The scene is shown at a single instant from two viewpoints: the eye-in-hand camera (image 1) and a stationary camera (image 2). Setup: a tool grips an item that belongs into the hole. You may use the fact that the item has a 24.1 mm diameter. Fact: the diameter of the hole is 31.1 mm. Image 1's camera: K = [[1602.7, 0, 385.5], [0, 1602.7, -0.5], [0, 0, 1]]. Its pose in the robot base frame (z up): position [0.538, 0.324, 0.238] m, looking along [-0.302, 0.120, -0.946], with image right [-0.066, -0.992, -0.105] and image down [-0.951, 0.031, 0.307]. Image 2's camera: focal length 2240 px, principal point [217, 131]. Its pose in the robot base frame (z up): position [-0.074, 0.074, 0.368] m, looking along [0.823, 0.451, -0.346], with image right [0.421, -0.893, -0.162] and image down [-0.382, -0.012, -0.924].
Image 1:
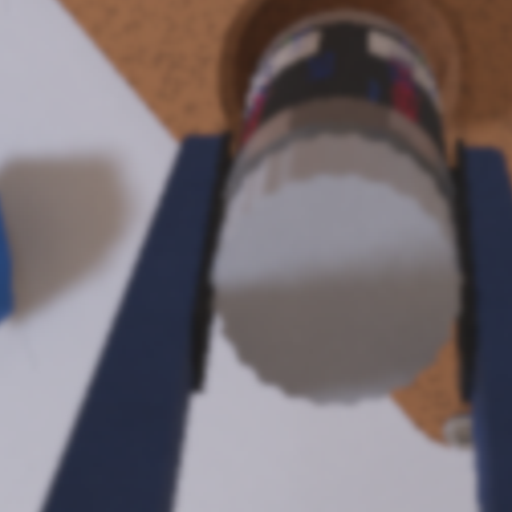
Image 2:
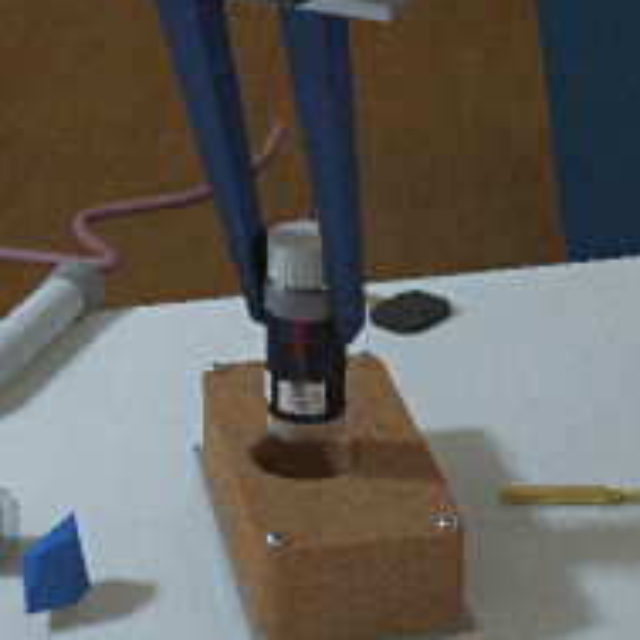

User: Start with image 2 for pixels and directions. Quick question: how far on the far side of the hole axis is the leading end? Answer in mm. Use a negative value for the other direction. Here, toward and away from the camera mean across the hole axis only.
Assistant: 0.1

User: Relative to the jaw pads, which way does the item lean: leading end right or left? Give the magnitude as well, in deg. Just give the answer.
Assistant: 0°

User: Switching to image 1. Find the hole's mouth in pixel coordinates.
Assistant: [346, 80]

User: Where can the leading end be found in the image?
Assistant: [345, 96]

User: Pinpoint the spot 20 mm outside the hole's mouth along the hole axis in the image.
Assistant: [344, 124]

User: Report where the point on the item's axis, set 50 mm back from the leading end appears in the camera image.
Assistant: [339, 236]

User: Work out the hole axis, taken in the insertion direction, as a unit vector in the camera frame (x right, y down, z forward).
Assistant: [-0.01, -0.22, 0.98]

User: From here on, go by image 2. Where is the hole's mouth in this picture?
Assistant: [306, 452]

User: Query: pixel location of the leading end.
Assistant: [306, 429]

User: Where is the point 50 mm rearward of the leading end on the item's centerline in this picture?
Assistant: [306, 278]

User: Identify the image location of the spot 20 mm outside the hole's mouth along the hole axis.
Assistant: [306, 393]

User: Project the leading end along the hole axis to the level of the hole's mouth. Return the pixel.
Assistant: [306, 452]

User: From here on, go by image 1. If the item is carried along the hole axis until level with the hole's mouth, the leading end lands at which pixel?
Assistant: [346, 80]
